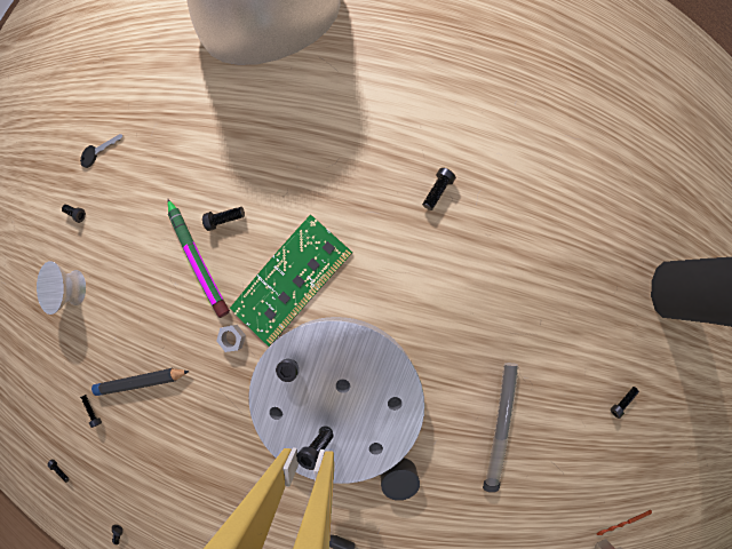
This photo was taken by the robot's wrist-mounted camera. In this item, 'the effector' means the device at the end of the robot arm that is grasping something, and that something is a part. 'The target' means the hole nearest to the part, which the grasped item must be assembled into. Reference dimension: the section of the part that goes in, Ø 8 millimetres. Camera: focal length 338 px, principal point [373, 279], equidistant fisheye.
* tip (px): [327, 433]
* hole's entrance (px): [325, 432]
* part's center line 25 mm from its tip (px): [308, 458]
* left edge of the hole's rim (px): [318, 430]
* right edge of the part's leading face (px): [333, 436]
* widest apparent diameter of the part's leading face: 13 px
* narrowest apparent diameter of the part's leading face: 10 px
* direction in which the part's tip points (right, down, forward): [0.28, -0.14, 0.95]
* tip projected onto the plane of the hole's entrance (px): [329, 428]
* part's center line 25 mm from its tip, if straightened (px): [322, 454]
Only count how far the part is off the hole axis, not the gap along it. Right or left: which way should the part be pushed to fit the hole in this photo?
It should be pushed to the left.
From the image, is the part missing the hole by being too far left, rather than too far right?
No
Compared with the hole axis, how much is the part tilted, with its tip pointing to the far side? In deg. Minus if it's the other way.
-13.9
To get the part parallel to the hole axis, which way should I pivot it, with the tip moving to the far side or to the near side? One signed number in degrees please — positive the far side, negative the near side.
13.9
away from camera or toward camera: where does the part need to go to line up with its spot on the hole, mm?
away from camera, 3.3 mm
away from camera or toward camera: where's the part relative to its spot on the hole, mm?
toward camera, 3.3 mm
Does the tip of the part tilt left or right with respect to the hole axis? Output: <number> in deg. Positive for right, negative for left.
14.1
